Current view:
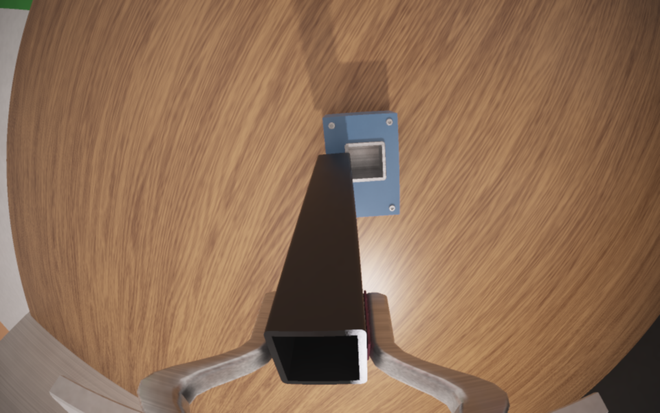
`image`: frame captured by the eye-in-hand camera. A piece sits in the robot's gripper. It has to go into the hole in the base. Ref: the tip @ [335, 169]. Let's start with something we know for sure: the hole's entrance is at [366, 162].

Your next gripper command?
Swing the piece's tail end 2.5 degrees toward the top of the picture, pivoting on its tip. Shift the piece 20 mm right and 3 mm toward the top of the picture. Then guide it straight in.
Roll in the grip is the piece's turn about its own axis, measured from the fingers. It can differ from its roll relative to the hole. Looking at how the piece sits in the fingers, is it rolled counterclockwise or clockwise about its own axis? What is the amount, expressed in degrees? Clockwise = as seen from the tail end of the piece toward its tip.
Counterclockwise, 4.2 degrees
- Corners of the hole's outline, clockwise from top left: [348, 147], [381, 144], [383, 177], [350, 179]
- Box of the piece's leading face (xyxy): [317, 152, 352, 185]
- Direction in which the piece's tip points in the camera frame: [0.04, -0.41, 0.91]
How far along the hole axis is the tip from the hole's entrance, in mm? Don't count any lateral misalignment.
Hard to tell from nearly end-on: probably 3 to 22 mm. A look from the side would settle it.
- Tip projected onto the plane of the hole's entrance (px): [335, 166]
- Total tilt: 2.5 degrees
